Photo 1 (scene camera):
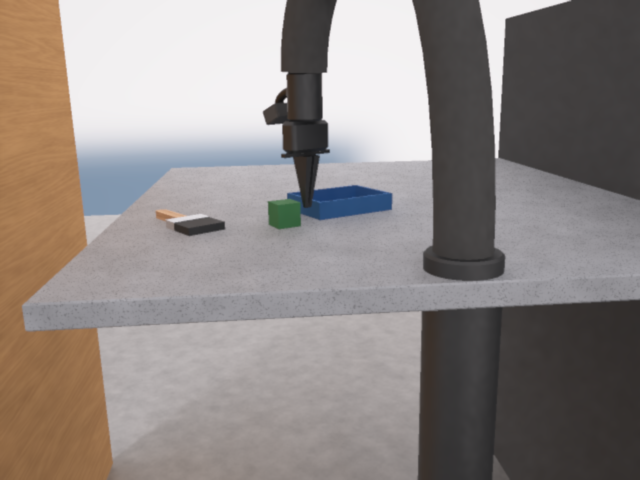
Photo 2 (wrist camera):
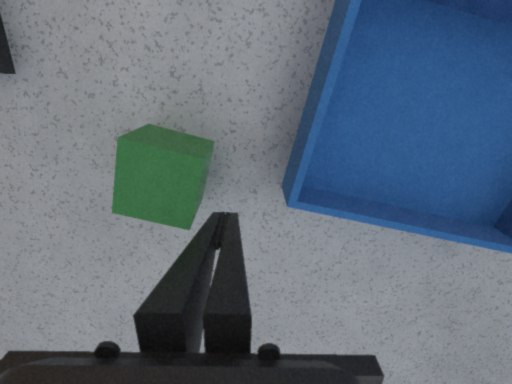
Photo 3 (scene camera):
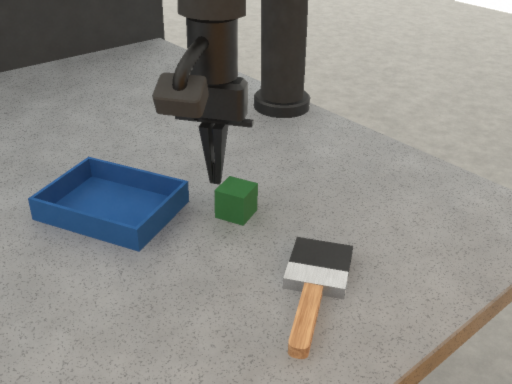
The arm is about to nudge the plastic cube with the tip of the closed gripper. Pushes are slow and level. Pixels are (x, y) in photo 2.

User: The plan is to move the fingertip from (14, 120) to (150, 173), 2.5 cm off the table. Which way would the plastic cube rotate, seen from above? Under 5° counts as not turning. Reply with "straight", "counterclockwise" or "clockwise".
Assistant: straight
